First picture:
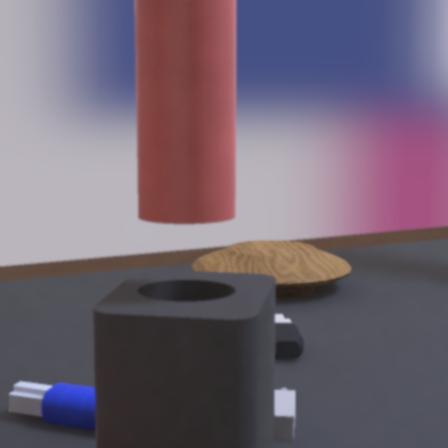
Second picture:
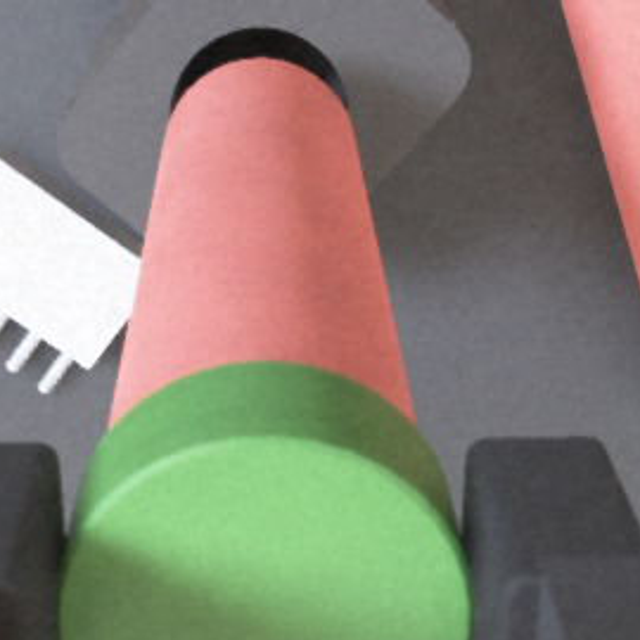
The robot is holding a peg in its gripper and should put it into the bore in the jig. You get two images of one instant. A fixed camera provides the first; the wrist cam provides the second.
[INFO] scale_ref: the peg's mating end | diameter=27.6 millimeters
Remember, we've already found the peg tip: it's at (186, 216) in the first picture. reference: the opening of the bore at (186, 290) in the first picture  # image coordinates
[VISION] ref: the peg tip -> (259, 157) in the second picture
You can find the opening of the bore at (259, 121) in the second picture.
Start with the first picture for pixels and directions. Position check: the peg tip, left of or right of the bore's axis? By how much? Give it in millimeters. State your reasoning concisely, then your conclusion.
Leading end at (186, 216), bore at (186, 290)
Gap along the axis ≈ 21.4 mm
Pushed straight in, it lands at (187, 290)
Its miss has a component of 0.6 px right
Scale that way ≈ 3.49 px/mm
Offset = 0.6 / 3.49 = 0.2 mm
Final answer: 0.2 mm right

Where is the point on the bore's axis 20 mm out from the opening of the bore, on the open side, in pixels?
(186, 221)

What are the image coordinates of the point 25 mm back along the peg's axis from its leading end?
(186, 128)

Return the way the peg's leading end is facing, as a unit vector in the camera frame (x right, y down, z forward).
[0.02, 0.99, 0.16]

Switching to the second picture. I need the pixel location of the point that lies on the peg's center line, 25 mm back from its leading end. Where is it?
(260, 211)

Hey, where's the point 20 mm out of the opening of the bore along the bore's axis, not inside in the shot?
(259, 156)

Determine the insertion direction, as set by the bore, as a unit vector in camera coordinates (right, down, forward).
[0.00, -0.51, 0.86]

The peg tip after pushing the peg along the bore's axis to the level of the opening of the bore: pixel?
(259, 119)

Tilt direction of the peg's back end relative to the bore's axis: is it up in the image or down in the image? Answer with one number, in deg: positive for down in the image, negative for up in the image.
0
